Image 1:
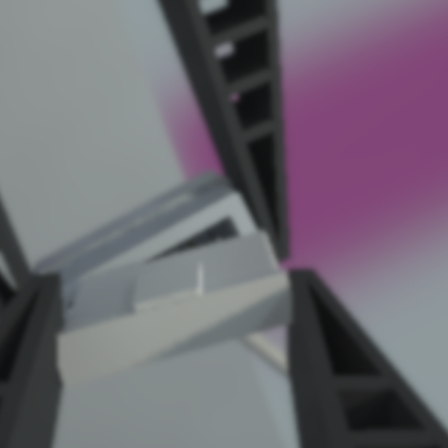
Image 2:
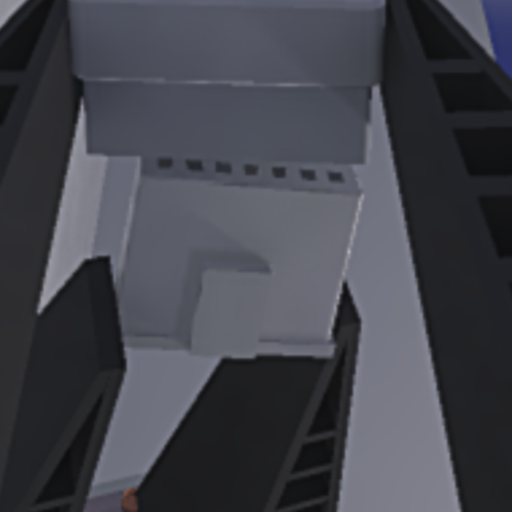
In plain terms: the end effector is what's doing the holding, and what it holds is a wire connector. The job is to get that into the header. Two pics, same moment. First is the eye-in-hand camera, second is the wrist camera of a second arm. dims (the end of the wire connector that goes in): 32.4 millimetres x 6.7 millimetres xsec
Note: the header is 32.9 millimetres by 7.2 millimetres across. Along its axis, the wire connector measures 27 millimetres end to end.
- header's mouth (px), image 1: (157, 277)
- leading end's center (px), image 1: (177, 273)
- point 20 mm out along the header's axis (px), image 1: (176, 307)
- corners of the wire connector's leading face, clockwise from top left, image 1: (80, 280), (264, 229), (274, 266), (91, 317)
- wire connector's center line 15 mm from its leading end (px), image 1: (176, 301)
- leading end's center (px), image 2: (252, 170)
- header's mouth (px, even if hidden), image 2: (230, 129)
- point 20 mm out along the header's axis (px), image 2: (231, 252)
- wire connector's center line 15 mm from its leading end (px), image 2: (232, 261)
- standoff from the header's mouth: 5.9 mm
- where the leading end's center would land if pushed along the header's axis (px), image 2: (252, 132)
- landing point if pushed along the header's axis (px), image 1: (172, 265)

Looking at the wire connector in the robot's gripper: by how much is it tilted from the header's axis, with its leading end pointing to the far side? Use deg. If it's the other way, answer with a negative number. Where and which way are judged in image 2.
0.8

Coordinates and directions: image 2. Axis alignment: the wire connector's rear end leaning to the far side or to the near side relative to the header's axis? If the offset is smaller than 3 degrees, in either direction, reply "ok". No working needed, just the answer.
ok

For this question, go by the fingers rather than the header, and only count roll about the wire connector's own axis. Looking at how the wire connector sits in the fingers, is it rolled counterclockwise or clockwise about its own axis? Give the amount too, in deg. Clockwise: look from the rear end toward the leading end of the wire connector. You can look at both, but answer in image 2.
14.7 degrees counterclockwise

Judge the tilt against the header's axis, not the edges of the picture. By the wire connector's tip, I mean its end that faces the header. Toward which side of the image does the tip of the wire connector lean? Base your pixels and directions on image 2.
Right

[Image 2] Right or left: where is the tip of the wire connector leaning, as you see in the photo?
right

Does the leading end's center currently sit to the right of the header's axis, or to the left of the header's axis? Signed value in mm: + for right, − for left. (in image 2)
3.1

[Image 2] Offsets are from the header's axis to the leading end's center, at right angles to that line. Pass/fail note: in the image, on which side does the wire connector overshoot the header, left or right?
Right

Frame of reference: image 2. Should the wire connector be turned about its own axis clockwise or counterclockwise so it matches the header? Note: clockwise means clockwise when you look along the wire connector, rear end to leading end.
counterclockwise

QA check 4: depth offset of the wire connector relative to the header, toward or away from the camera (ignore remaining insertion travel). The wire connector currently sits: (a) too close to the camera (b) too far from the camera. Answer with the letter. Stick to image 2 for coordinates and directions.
a

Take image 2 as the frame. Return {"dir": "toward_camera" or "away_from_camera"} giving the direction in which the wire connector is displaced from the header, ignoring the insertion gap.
{"dir": "toward_camera"}

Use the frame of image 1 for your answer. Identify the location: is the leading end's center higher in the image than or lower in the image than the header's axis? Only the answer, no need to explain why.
higher
